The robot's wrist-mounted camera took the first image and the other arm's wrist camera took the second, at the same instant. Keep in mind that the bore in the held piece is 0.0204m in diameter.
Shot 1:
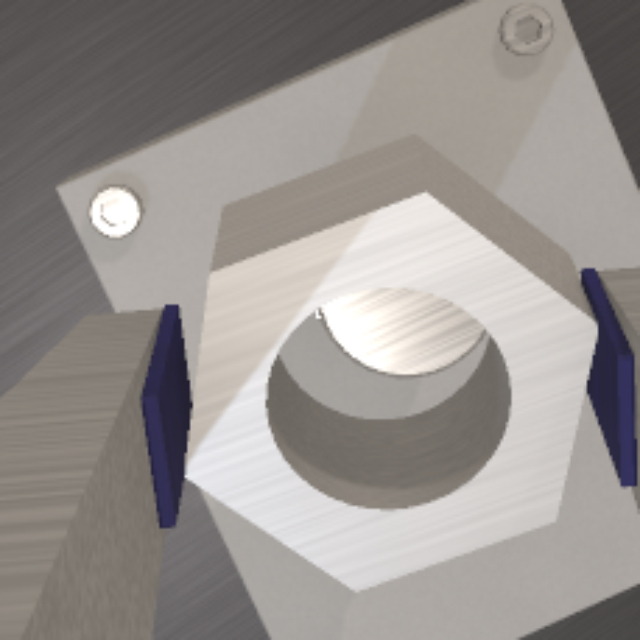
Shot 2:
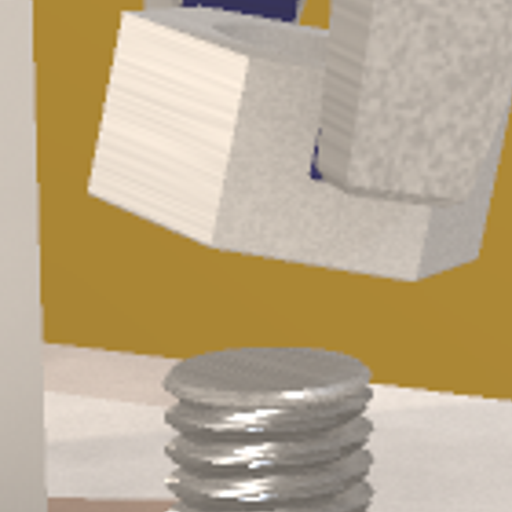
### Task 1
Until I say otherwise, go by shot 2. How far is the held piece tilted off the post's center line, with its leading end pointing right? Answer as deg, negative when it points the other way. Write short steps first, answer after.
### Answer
Leading end at x=285, y=228
10 mm back along its center line: x=307, y=123
If it were straight, that would be at x=283, y=121
The difference has a component of 23.7 px right
At about 10.95 px/mm, that's 23.7 / 10.95 = 2.2 mm
Its tail end leans asin(2.2 / 10) = 13° that way, so its leading end points left
Answer: -13
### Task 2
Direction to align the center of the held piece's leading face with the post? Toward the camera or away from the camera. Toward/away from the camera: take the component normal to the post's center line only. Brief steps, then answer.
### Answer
Leading end at x=285, y=228, post at x=268, y=369
Gap along the axis ≈ 14.1 mm
Pushed straight on, it lands at x=287, y=377
Its miss has a component of 8.9 px toward the camera
Scale that way ≈ 2.57 px/mm
Offset = 8.9 / 2.57 = 3.5 mm
Answer: away
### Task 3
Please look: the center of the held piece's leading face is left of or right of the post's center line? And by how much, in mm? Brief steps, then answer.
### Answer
Leading end at x=285, y=228, post at x=268, y=369
Gap along the axis ≈ 14.1 mm
Pushed straight on, it lands at x=287, y=377
Its miss has a component of 19.6 px right
Scale that way ≈ 10.75 px/mm
Offset = 19.6 / 10.75 = 1.8 mm
Answer: 1.8 mm right
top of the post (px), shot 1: x=408, y=288
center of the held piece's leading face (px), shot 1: x=382, y=321
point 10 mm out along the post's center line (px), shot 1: x=418, y=305
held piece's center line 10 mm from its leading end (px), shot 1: x=386, y=366
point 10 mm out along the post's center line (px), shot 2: x=266, y=264
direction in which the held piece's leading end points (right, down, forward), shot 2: [-0.21, 0.97, 0.13]
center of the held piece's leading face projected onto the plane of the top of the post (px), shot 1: x=370, y=295
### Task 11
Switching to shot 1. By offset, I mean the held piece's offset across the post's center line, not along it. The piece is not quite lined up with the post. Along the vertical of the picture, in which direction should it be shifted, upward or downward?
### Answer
Upward
